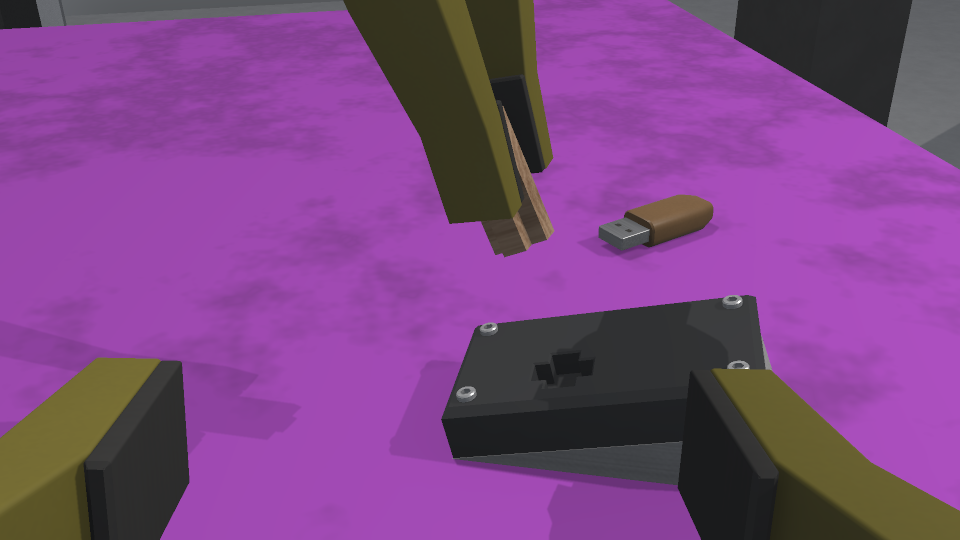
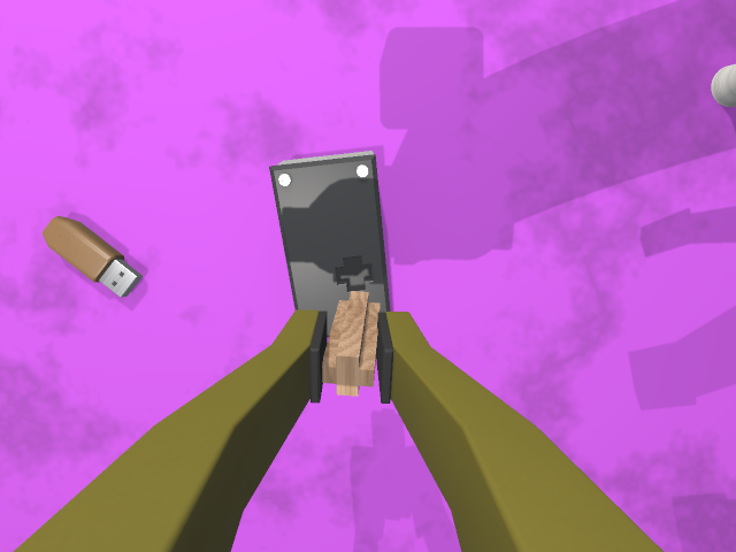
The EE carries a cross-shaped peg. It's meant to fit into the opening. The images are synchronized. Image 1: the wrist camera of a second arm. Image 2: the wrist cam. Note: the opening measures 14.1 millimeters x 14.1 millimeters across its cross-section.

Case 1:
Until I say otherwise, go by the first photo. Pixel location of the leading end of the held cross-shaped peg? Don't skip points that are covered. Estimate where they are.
(524, 243)

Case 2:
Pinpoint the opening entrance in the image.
(562, 368)

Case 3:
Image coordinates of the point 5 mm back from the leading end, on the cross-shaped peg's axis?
(515, 222)

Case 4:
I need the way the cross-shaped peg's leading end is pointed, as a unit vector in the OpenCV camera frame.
[0.39, 0.89, 0.24]

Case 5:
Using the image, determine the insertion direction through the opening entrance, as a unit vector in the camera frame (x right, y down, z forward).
[0.24, 0.88, 0.42]

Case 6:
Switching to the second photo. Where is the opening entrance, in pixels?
(354, 274)

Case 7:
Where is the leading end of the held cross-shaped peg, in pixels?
(359, 308)

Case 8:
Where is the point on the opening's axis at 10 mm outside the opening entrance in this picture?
(354, 282)

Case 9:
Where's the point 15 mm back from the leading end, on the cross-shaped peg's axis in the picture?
(354, 339)

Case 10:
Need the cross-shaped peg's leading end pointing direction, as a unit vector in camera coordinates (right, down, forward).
[0.08, -0.48, 0.87]

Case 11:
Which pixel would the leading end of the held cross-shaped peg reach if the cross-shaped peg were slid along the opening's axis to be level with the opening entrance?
(358, 277)

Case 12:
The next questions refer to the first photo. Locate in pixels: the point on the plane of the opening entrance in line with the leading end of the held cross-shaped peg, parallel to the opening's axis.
(556, 373)

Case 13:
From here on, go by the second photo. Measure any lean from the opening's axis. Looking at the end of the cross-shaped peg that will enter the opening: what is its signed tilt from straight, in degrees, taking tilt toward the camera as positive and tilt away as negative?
12°

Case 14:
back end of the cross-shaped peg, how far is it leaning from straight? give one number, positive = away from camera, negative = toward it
+12°

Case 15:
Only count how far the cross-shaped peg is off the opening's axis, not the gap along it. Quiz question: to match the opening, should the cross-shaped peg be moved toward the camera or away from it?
Toward it

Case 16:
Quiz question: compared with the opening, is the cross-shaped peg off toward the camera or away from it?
Away from it

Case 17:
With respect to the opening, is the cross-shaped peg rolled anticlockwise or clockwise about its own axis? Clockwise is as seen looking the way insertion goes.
clockwise

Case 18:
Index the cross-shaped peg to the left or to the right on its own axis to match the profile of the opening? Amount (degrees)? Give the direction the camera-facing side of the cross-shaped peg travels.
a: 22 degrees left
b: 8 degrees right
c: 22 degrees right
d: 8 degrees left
d

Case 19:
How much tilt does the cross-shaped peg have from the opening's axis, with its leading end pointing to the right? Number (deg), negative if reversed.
6

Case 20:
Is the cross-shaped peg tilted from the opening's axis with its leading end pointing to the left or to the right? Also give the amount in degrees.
6 degrees right

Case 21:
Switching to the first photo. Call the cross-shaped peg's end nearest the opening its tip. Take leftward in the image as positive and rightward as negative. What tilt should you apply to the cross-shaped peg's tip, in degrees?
9°

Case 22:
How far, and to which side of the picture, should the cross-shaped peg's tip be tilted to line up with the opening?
9° to the left
